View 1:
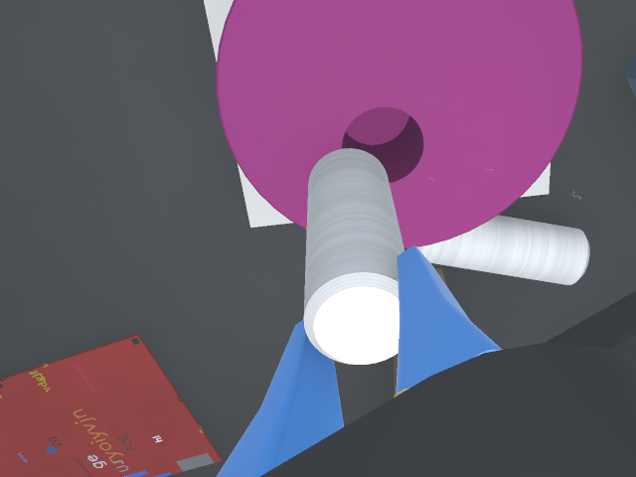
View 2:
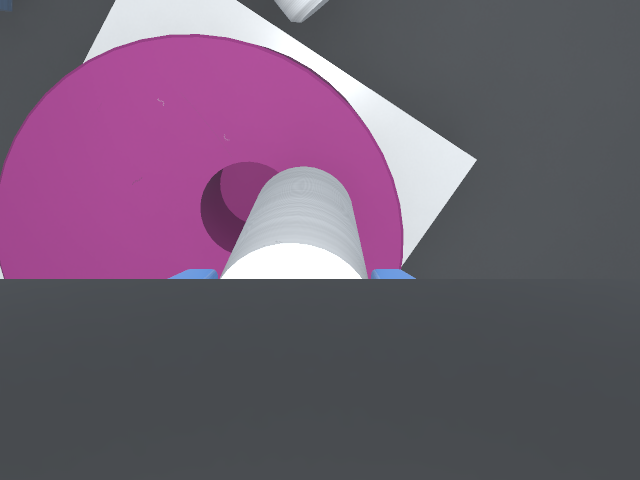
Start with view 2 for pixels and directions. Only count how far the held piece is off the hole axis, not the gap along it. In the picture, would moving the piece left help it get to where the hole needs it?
Yes
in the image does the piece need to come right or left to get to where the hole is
left
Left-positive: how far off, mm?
-13.9 mm
